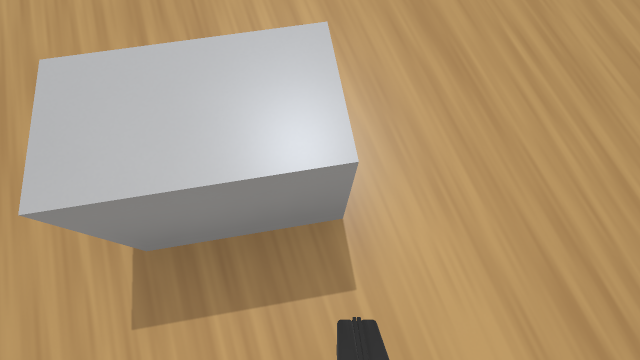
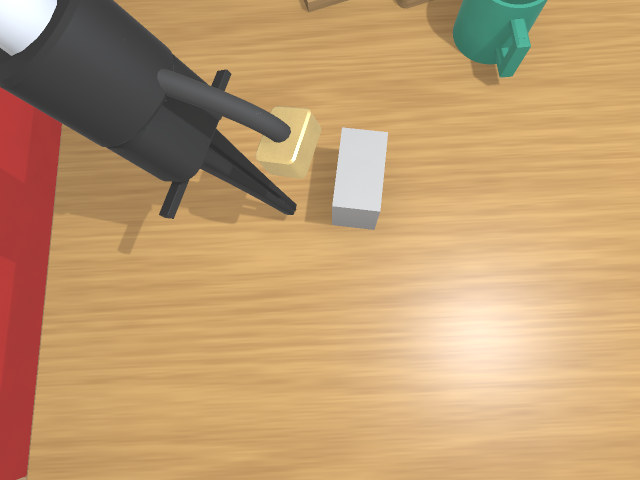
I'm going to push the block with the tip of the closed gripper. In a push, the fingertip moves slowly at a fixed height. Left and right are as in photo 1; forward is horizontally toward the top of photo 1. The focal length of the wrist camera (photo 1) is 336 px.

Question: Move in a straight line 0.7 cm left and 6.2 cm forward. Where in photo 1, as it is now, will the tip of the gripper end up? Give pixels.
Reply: (327, 131)

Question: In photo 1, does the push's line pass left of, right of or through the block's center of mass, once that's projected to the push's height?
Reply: Right of it

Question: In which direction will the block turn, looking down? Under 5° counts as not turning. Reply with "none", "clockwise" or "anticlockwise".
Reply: anticlockwise
